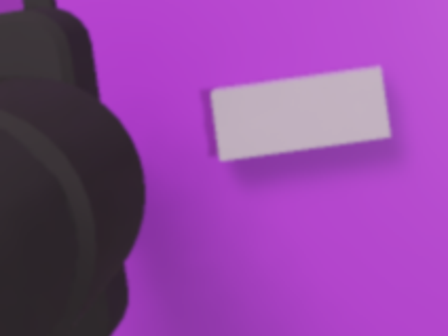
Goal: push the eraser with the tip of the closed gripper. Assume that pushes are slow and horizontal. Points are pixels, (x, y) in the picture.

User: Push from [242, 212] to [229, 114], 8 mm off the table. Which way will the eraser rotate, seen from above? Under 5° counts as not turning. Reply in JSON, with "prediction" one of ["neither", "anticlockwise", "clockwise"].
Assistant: {"prediction": "clockwise"}
